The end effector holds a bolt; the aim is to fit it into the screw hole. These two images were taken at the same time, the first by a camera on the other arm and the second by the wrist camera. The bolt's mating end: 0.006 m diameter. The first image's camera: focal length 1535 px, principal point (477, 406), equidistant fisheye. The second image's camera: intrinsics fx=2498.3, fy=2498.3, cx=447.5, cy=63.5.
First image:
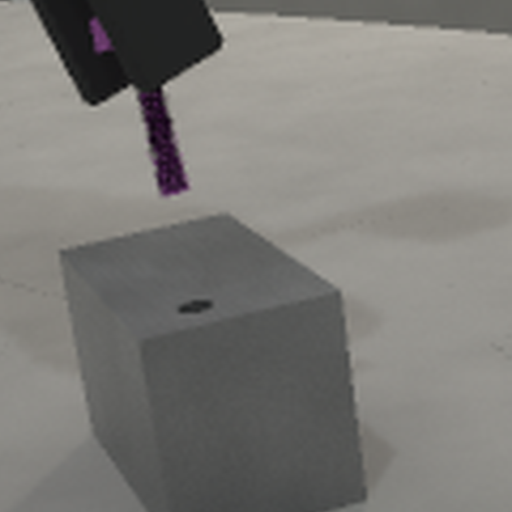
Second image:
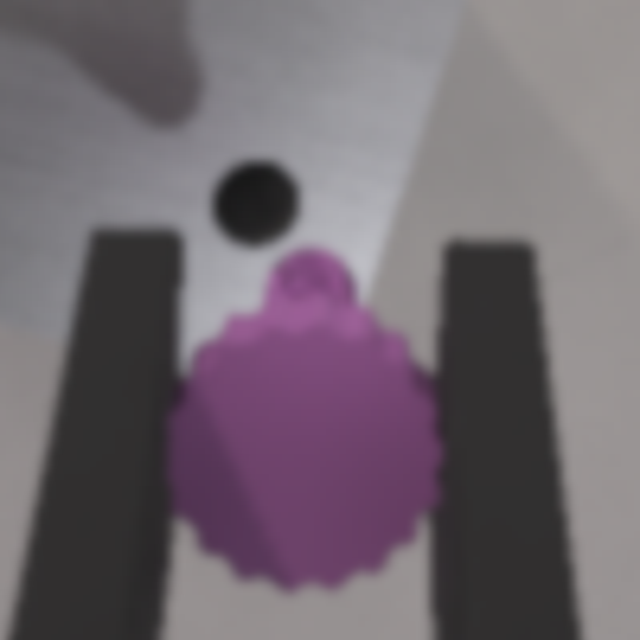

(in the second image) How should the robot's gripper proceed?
Tilt the bolt's back end 11 deg to the right, pivoting on its leading end. Shift the bolt 0.5 mm toward the top of the picture. Then push it straight in.
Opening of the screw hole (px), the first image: (195, 306)
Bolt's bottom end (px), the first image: (175, 193)
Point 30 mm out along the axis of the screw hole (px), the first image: (171, 143)
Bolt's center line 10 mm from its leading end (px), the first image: (161, 137)
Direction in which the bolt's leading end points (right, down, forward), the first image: [0.21, 0.94, 0.26]
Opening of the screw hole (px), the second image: (256, 203)
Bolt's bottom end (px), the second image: (310, 289)
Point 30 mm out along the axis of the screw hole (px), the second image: (338, 319)
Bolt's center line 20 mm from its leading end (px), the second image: (306, 384)
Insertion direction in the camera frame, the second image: [-0.24, -0.18, 0.95]
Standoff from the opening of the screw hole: 21.2 mm
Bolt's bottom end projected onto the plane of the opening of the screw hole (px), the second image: (256, 211)
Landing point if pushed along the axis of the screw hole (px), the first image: (192, 307)
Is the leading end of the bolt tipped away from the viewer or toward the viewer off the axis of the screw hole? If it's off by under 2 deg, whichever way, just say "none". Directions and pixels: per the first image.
Toward
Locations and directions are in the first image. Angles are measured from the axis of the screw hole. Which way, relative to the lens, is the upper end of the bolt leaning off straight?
Away from the lens
